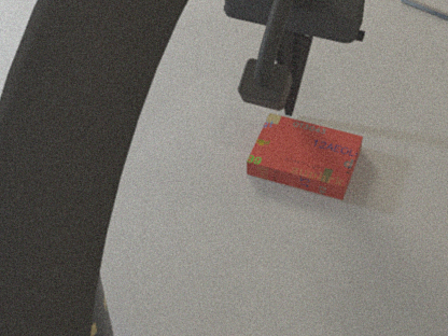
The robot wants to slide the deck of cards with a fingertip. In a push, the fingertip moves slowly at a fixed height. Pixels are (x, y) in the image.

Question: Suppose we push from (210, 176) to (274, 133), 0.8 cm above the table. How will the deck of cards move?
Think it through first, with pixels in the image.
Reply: In the image, it goes mostly right.
The center of mass is at (305, 155).
The push's line passes above the center of mass.
Pushing right, above the center of mass, turns it clockwise.
Answer: It slides, and turns clockwise by about 20° (seen from above).
